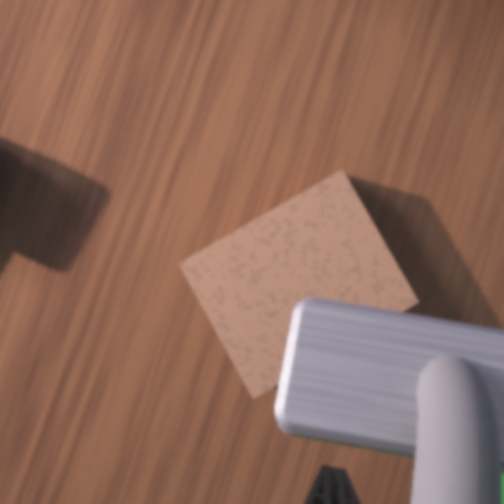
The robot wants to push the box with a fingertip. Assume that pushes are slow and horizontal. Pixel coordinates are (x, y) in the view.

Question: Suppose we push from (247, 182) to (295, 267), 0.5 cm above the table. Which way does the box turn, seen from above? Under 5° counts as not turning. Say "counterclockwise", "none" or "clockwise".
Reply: none
